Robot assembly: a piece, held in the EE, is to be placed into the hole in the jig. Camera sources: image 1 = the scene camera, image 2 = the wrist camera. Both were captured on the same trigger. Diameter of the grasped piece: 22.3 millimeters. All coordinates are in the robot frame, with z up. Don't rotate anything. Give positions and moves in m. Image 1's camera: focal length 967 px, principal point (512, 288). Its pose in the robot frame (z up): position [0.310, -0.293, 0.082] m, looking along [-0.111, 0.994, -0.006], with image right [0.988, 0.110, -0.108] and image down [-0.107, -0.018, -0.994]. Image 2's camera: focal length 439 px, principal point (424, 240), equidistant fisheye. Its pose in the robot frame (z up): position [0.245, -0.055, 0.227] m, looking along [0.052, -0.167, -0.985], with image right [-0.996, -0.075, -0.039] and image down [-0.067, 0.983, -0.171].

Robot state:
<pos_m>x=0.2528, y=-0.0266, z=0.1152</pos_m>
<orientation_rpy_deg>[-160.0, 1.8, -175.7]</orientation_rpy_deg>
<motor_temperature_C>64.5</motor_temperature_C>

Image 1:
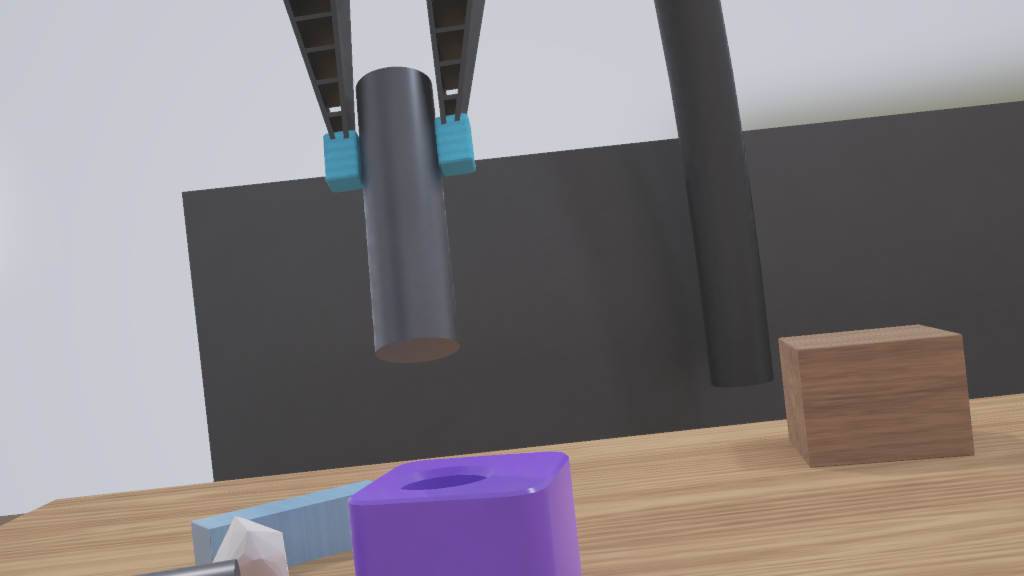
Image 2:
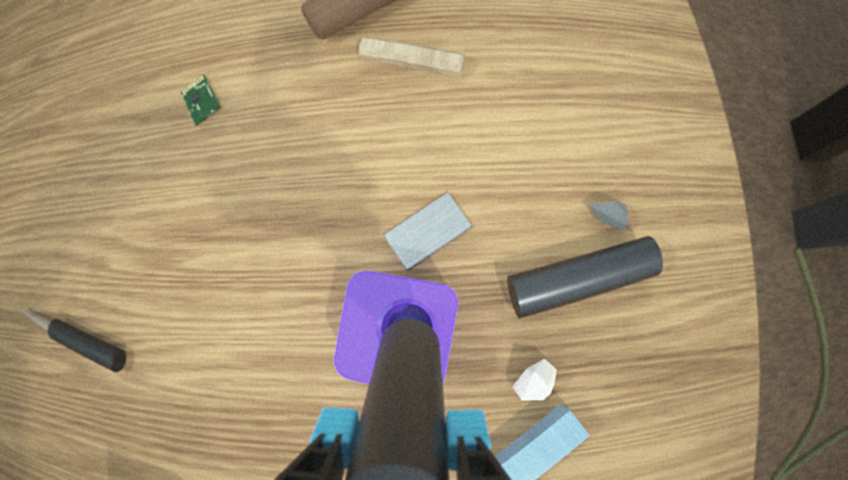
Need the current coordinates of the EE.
x=0.2528, y=-0.0266, z=0.1152
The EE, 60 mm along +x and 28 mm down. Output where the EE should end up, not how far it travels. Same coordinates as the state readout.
x=0.3128, y=-0.0266, z=0.0872
